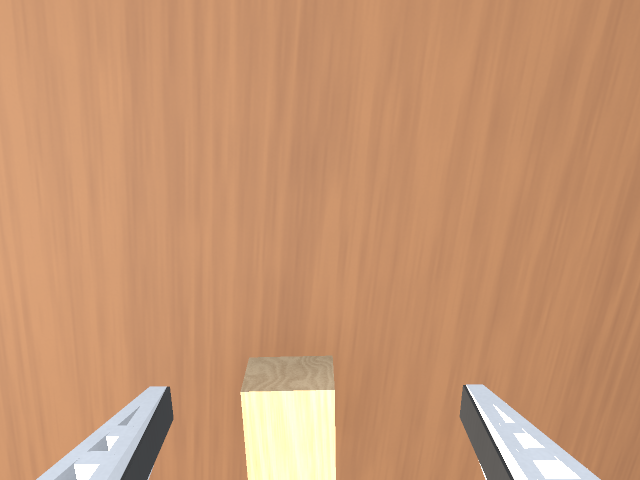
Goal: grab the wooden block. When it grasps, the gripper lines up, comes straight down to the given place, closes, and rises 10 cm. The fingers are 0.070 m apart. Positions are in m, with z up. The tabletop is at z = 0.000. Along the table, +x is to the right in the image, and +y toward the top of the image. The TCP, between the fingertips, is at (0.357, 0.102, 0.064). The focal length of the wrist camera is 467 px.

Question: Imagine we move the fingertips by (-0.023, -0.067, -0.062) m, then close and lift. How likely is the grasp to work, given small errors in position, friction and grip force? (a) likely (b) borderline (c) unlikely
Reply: b

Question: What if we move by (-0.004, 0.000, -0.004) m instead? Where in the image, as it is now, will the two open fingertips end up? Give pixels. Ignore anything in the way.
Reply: (163, 391) and (441, 389)

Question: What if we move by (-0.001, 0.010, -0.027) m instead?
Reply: (194, 312) and (434, 311)
